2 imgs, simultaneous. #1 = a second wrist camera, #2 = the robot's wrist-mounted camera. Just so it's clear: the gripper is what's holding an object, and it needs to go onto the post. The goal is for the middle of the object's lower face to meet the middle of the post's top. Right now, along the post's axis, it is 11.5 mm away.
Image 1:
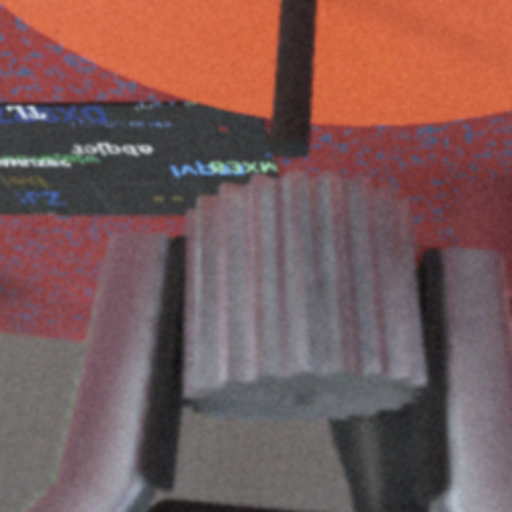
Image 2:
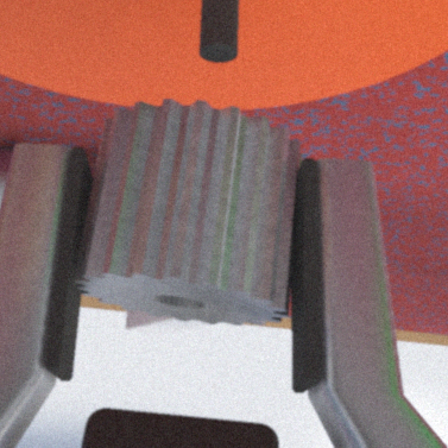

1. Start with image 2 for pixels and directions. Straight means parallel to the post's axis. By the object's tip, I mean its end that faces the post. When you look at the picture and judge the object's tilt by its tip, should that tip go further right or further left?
The tip should go further left.
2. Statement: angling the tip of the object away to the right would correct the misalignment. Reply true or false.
false
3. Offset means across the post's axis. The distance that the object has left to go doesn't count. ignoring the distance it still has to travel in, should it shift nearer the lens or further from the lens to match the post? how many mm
nearer the lens, 4.0 mm
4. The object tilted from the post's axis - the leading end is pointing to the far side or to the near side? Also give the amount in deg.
0°
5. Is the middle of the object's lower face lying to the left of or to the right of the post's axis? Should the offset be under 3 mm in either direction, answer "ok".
ok
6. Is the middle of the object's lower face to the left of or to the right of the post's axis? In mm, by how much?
Left, 1.7 mm
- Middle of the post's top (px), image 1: [289, 149]
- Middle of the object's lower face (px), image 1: [297, 219]
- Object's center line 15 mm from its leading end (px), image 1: [303, 343]
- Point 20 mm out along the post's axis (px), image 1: [280, 298]
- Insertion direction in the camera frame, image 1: [0.05, -0.90, 0.44]
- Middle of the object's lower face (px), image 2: [202, 142]
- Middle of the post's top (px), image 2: [218, 53]
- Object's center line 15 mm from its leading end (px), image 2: [186, 252]
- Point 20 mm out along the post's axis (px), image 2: [213, 194]
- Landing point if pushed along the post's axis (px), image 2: [205, 67]
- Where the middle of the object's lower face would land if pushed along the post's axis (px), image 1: [302, 135]
